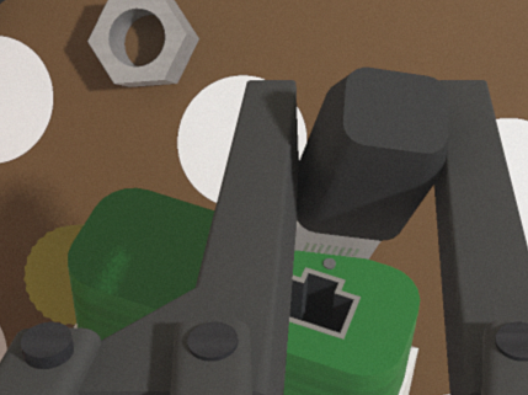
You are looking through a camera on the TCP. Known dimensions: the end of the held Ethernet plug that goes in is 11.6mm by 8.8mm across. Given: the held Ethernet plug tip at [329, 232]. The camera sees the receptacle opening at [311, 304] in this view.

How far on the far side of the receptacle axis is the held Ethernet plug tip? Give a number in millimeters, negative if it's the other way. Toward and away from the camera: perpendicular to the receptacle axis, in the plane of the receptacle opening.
-3.2
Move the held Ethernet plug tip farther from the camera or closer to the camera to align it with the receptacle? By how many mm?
farther, 3.2 mm
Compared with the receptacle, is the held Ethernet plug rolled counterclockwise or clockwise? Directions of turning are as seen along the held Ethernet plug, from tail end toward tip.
counterclockwise
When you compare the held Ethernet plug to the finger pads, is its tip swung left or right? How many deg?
left, 11.7 degrees
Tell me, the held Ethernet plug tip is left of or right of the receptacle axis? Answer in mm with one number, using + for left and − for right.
-1.6
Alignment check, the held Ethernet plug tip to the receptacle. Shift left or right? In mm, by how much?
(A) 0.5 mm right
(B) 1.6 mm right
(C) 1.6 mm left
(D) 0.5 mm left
C
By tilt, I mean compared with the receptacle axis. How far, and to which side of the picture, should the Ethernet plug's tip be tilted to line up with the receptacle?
8.0° to the right
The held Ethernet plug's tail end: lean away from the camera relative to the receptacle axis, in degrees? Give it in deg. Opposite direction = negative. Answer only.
-18.0
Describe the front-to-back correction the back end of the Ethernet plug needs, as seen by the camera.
Leaning away from the camera
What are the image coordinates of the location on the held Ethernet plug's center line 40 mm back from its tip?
[392, 118]
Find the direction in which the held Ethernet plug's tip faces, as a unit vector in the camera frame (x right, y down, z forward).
[-0.20, 0.41, 0.89]
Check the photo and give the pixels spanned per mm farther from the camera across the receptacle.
5.3
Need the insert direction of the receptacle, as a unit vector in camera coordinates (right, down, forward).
[-0.09, 0.69, 0.72]
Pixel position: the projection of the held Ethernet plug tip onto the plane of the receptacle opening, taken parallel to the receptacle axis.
[320, 322]
